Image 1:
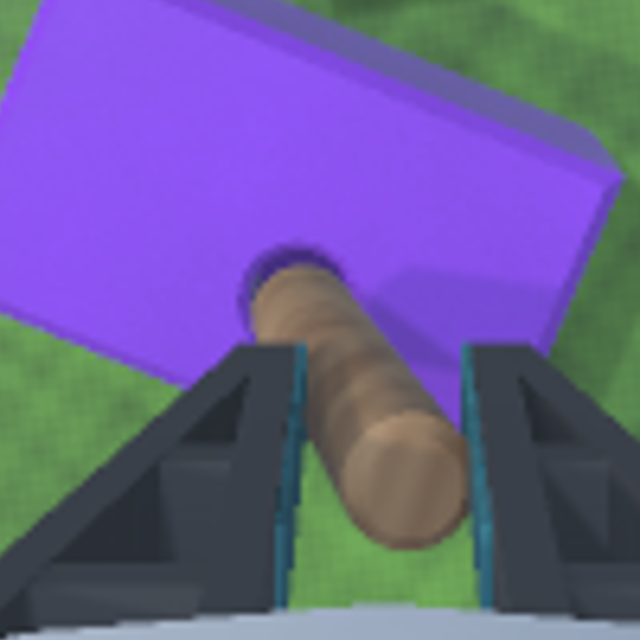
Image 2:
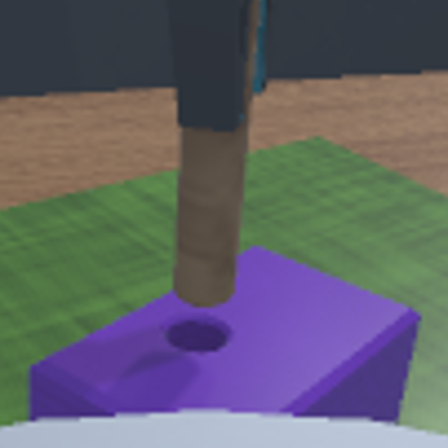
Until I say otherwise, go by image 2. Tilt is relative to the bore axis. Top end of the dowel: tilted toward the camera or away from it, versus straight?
Toward
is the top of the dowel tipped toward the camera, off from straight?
yes
